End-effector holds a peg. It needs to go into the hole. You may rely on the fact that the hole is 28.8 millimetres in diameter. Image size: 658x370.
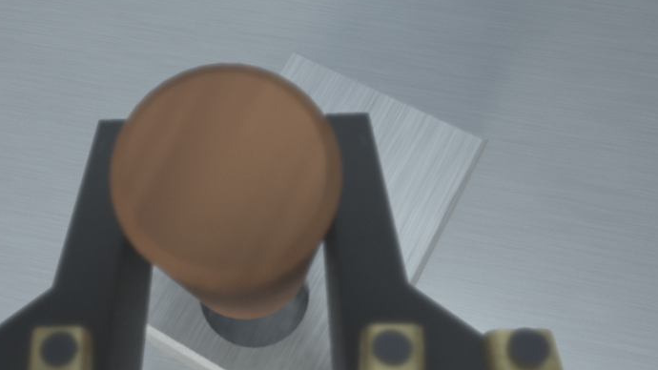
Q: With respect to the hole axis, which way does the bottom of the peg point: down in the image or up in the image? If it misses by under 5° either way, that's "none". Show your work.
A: Bottom at (245, 254)
50 mm back along its center line: (235, 215)
If it were straight, that would be at (228, 175)
The difference has a component of 39.0 px down in the image
At about 5.87 px/mm, that's 39.0 / 5.87 = 6.6 mm
Its top leans asin(6.6 / 50) = 8° that way, so its bottom points up in the image
=> Up
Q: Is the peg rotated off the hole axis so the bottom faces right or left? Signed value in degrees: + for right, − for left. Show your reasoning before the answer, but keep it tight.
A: Bottom at (245, 254)
50 mm back along its center line: (235, 215)
If it were straight, that would be at (228, 175)
The difference has a component of 7.1 px right
At about 6.2 px/mm, that's 7.1 / 6.2 = 1.1 mm
Its top leans asin(1.1 / 50) = 1° that way, so its bottom points left
=> -1
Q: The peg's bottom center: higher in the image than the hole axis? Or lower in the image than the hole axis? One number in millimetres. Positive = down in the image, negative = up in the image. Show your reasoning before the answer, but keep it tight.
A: Bottom at (245, 254), hole at (253, 291)
Gap along the axis ≈ 33.3 mm
Pushed straight in, it lands at (252, 287)
Its miss has a component of 4.5 px up in the image
Scale that way ≈ 3.79 px/mm
Offset = 4.5 / 3.79 = 1.2 mm
=> -1.2
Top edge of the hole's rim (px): (252, 238)
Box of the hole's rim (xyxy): [199, 238, 309, 347]
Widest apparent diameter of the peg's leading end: 109 px
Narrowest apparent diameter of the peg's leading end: 108 px
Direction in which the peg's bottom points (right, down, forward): [0.07, 0.23, 0.97]
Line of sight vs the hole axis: 12°
